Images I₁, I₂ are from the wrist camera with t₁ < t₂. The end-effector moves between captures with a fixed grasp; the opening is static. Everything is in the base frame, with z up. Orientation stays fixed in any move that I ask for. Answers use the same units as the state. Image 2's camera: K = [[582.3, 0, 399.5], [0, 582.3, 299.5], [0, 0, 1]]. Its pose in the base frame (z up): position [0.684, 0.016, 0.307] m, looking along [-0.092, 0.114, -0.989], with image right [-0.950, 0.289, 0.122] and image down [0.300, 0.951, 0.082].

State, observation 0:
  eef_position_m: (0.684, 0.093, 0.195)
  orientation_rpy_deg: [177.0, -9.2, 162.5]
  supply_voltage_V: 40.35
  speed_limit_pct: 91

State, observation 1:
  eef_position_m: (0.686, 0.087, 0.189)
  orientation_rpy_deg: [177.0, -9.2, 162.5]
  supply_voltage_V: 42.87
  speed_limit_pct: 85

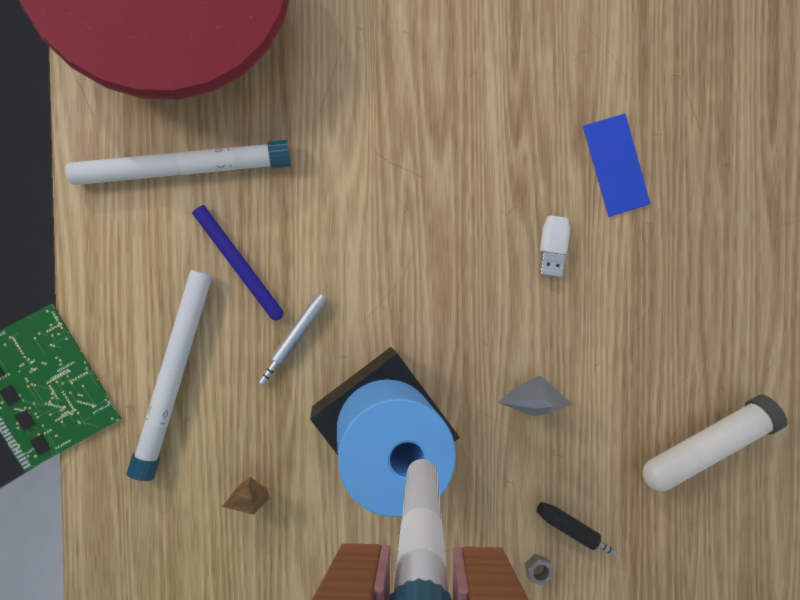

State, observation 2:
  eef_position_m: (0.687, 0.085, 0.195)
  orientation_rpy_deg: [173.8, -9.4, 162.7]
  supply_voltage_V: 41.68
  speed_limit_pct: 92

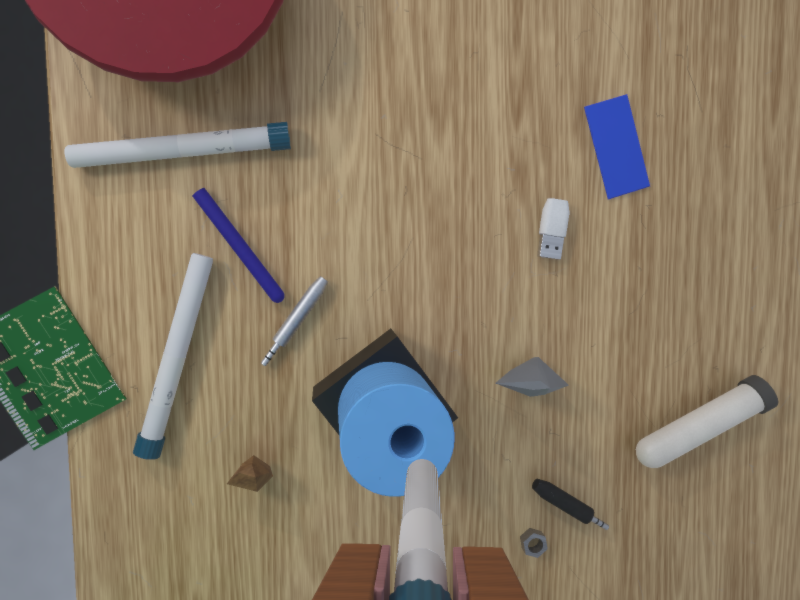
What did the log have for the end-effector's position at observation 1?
(0.686, 0.087, 0.189)
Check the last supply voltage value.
41.68 V
